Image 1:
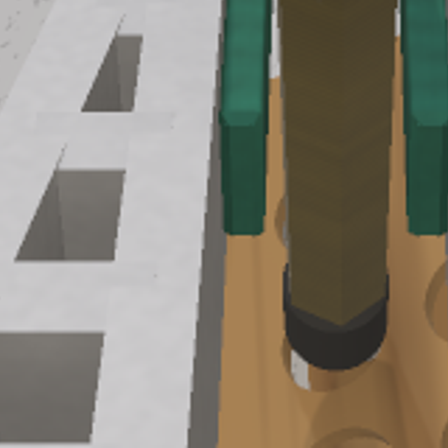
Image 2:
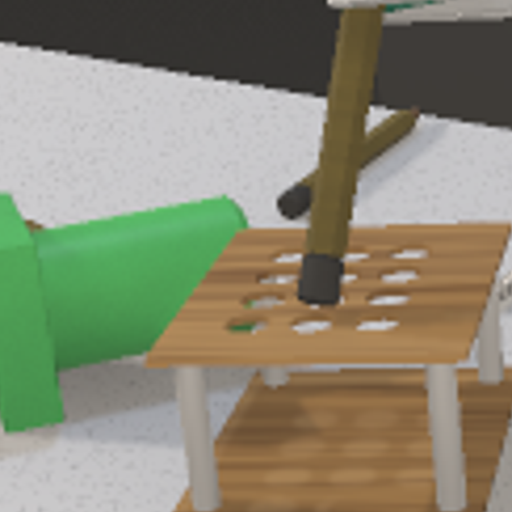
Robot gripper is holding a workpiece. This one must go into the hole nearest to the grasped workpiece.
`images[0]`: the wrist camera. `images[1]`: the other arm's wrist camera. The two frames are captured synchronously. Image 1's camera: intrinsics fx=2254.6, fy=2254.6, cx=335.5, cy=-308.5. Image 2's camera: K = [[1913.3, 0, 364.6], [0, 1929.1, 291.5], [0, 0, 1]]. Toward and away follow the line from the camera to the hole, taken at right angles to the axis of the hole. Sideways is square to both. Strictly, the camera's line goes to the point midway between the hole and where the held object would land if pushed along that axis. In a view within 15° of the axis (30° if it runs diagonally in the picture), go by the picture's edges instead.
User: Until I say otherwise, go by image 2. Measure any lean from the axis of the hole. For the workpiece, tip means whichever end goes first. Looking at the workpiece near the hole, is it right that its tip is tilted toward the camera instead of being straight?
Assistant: Yes

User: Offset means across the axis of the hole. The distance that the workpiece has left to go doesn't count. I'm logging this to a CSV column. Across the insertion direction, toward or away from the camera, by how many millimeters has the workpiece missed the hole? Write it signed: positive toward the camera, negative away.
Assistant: -1.1

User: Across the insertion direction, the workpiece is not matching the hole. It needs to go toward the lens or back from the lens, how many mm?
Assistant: Toward the lens, 1.1 mm.

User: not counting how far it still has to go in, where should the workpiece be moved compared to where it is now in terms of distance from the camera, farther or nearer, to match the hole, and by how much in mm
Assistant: nearer, 1.1 mm

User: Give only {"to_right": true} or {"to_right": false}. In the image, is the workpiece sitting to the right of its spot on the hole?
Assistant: {"to_right": true}

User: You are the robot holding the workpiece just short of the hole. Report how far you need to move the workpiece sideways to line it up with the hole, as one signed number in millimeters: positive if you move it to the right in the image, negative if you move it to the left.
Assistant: -1.2 mm

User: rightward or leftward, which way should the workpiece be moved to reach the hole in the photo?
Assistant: leftward

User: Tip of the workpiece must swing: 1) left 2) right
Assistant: 2

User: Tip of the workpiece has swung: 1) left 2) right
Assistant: 1

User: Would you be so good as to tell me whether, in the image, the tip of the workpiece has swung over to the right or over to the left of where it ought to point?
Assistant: It has swung 15° over to the left.
